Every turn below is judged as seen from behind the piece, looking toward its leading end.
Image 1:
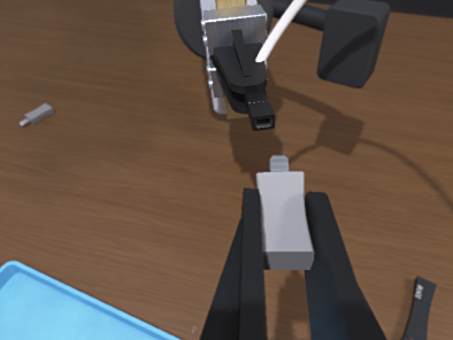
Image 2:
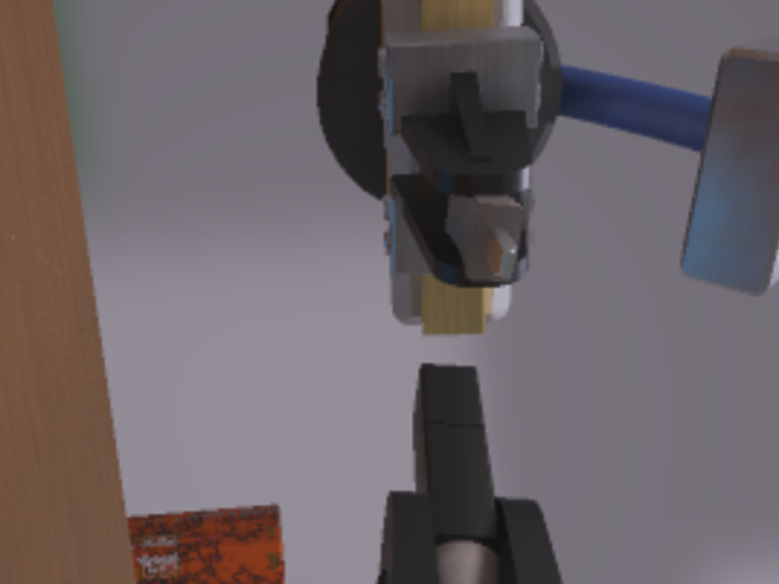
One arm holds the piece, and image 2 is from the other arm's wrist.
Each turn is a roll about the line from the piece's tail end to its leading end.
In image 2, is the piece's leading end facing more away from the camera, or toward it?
Toward
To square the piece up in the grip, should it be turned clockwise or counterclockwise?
Clockwise
